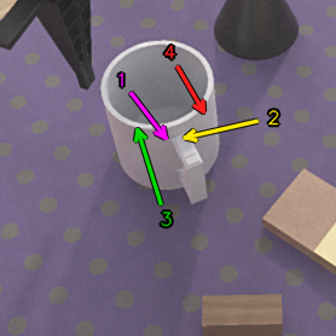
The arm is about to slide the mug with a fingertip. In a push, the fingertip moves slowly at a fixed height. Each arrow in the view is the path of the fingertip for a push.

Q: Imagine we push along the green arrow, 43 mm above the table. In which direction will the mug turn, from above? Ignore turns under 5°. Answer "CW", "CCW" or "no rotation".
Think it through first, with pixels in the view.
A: The push goes from (160, 203) to (137, 129).
In the view, it goes mostly up.
The center of mass is at (167, 127). Projected to the push's height, it's at (165, 119).
The push's line passes left of the center of mass.
Pushing up, left of the center of mass, turns it clockwise.
Answer: CW
